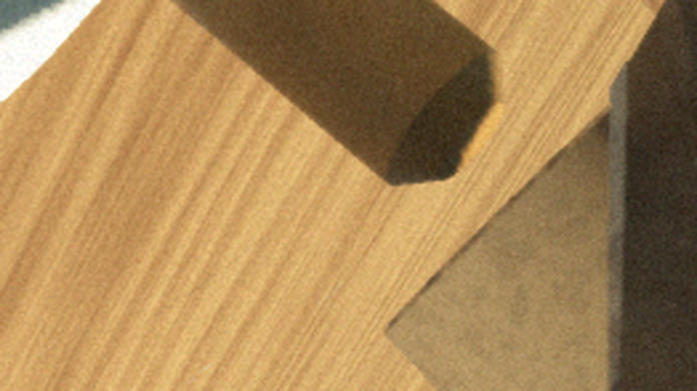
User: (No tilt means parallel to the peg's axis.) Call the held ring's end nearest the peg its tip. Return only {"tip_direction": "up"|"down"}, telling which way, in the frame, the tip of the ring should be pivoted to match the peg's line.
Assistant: {"tip_direction": "down"}
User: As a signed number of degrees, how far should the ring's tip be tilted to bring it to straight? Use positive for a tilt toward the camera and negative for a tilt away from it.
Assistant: -10°
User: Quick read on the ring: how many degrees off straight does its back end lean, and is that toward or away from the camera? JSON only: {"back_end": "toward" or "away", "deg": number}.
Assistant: {"back_end": "away", "deg": 10}
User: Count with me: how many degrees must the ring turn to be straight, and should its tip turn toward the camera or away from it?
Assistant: 10 degrees, away from the camera.
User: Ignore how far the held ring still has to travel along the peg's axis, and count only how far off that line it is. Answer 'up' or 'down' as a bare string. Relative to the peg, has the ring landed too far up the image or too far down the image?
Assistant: down
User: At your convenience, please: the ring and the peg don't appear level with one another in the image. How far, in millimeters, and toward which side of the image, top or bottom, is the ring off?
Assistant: Toward the bottom, 0.8 mm
